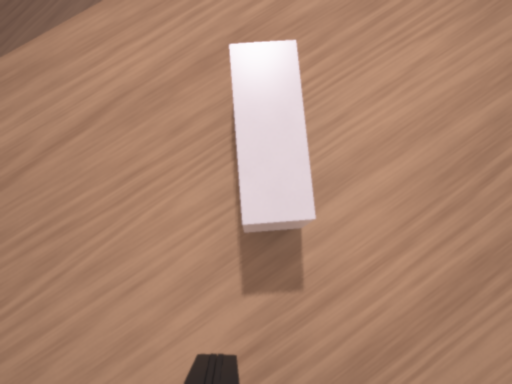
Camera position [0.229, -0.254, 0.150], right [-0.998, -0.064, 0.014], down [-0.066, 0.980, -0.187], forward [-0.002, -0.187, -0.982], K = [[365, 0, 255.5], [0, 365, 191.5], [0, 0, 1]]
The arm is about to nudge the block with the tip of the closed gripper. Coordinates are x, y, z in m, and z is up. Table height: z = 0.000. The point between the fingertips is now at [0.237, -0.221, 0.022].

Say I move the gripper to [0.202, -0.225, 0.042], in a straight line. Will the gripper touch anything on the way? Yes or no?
No

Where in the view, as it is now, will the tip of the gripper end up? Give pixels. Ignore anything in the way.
[340, 372]
